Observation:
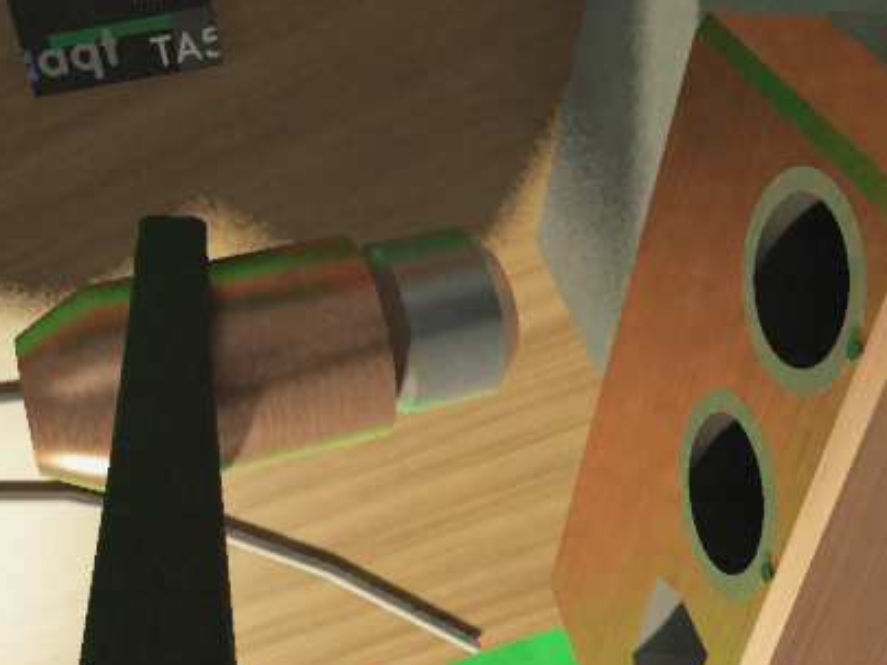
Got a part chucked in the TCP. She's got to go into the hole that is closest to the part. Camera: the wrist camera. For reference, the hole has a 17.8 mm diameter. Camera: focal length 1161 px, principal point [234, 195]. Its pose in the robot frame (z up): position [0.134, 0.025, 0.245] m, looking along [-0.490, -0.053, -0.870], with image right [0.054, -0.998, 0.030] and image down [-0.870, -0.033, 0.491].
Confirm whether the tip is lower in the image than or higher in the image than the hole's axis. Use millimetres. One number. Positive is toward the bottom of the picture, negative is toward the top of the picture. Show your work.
Tip at [493, 304], hole at [798, 279]
Gap along the axis ≈ 30.3 mm
Pushed straight in, it lands at [787, 313]
Its miss has a component of 33.7 px toward the bottom of the picture
Scale that way ≈ 9.93 px/mm
Offset = 33.7 / 9.93 = 3.4 mm
So: +3.4
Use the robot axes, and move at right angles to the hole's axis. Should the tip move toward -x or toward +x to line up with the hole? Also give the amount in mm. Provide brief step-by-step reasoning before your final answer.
Move toward the bottom of the picture ≈ -3.4 mm, along [-0.83, 0.00, 0.55]
Move away from the viewer ≈ -2.2 mm, along [-0.55, 0.00, -0.83]
x: -3.4 × -0.83 + -2.2 × -0.55 = 4.0 mm
So: +x, 4.0 mm
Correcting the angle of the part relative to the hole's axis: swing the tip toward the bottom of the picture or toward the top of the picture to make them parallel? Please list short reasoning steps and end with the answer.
Tip at [493, 304]
30 mm back along its center line: [202, 367]
If it were straight, that would be at [194, 296]
The difference has a component of 70.1 px toward the bottom of the picture
At about 10.3 px/mm, that's 70.1 / 10.3 = 6.8 mm
Its tail end leans asin(6.8 / 30) = 13° that way, so its tip points toward the top of the picture
So: Down
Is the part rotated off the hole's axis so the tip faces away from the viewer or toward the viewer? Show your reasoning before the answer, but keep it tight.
If it were straight, the part would be seen about 74° from end-on
It's seen about 69° from end-on
Its tail end leans 74 - 69 = 5° toward the viewer, so its tip points away from the viewer
So: Away
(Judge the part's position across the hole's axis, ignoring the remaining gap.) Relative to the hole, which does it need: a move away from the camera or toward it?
toward
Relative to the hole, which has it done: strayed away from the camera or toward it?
away
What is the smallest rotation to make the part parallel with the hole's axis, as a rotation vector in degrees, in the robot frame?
[-12, 0, -8]
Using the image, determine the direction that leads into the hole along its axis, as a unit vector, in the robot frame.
[0.00, -1.00, 0.00]
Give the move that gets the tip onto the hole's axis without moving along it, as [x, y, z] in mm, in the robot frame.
[4.0, 0.0, -0.1]
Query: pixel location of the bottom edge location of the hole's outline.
[798, 369]
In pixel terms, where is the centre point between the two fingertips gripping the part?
[168, 353]
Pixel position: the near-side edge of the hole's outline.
[849, 279]
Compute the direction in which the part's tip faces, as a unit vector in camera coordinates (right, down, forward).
[0.97, -0.19, 0.16]
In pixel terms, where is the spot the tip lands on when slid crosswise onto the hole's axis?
[499, 270]
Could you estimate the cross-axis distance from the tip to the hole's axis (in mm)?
4.0 mm
